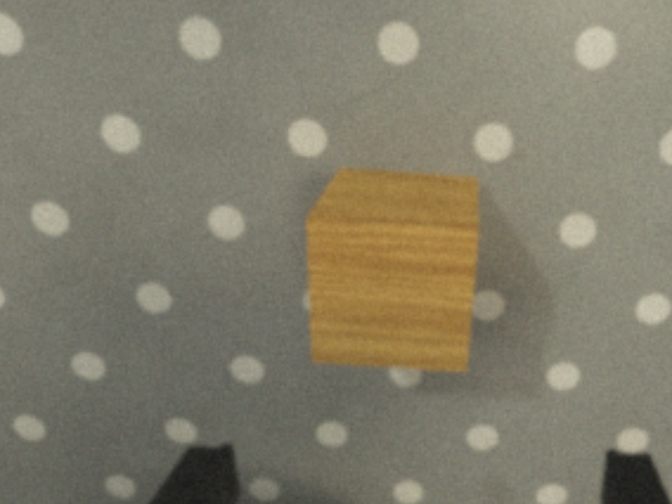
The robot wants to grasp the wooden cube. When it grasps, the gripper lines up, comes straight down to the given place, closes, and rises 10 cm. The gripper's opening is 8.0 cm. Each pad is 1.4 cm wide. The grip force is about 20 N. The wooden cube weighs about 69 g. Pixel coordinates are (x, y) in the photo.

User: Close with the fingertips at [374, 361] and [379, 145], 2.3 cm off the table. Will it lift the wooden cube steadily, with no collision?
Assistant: Yes
